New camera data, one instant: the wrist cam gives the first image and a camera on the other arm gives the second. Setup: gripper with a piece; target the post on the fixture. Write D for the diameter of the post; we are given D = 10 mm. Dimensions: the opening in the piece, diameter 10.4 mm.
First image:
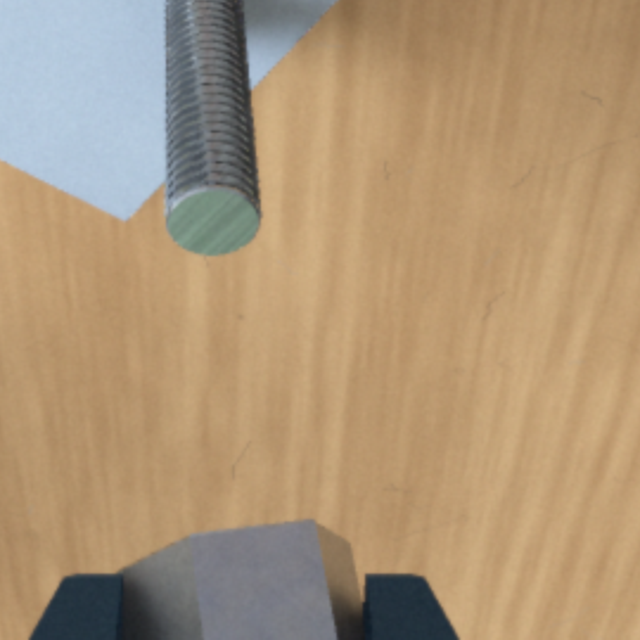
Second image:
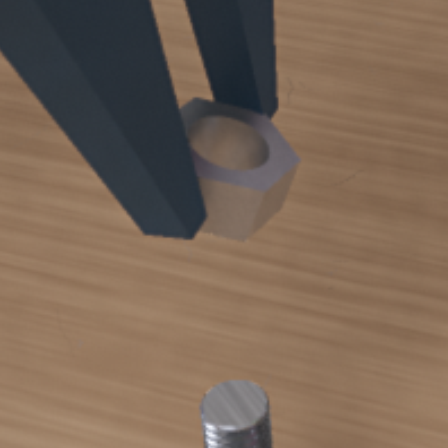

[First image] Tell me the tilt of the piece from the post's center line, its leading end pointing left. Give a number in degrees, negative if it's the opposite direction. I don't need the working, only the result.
6
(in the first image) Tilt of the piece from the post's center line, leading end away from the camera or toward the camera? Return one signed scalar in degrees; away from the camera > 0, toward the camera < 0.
-19
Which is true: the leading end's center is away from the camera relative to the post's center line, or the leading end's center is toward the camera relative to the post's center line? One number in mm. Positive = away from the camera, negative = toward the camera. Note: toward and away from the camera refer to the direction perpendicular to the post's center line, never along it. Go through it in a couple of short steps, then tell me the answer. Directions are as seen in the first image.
The first image: leading end at (234, 553), post at (213, 223)
The second image: leading end at (210, 194), post at (234, 402)
Let g be the gap along the axis, d the offset away from the first image's camera, and s the offset to the right in the first image
s ≈ 0.6 mm
In the first image it looks 25.3 mm out along the axis: 0.7 g + 0.71 d = 25.3
In the second image it looks 26.1 mm out along the axis: 0.69 g - 0.33 d + 0.65 s = 26.1
Solving: g = 36.9 mm, d = -0.7 mm
Answer: -0.7
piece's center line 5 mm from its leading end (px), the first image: (245, 622)
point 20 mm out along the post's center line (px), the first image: (220, 383)
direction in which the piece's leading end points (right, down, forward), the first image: [-0.16, -0.82, 0.55]
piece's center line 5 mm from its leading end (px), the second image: (221, 164)
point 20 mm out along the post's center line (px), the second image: (224, 297)
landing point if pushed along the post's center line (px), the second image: (231, 398)
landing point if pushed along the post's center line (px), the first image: (219, 218)
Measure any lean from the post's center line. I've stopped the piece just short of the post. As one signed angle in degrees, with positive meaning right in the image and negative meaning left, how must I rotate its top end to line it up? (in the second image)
-20°
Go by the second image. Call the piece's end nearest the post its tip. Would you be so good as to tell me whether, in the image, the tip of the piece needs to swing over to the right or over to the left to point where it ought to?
It needs to swing 20° over to the right.
